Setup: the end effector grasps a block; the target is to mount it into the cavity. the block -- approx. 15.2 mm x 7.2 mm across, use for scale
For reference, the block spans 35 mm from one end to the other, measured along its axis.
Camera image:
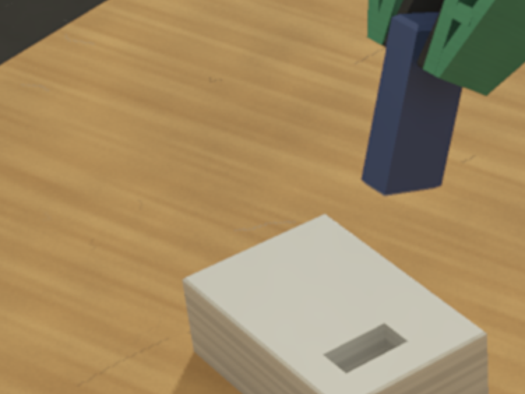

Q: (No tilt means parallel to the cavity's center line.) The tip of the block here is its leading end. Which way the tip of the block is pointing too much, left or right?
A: It points too much to the left.

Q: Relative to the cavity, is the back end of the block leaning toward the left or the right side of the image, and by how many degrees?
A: Toward the right side, 13.9 degrees

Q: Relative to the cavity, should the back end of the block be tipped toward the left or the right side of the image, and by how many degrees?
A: Toward the left side, 13.9 degrees

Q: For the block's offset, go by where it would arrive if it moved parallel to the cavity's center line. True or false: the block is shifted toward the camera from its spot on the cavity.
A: False

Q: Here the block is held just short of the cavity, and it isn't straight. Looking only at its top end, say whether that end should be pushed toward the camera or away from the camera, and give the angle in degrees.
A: Toward the camera, 11.2°

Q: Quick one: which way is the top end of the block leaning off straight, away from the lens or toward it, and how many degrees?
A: Away from the lens, 11.2°

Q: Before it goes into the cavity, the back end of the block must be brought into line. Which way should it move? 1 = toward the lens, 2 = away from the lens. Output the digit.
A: 1

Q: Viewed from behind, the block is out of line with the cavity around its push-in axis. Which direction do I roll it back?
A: Clockwise

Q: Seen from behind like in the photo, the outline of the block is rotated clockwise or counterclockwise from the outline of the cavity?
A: counterclockwise

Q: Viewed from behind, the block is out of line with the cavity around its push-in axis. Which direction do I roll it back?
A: Clockwise

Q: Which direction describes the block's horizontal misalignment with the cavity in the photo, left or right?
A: Right

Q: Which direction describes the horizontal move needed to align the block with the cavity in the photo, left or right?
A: Left
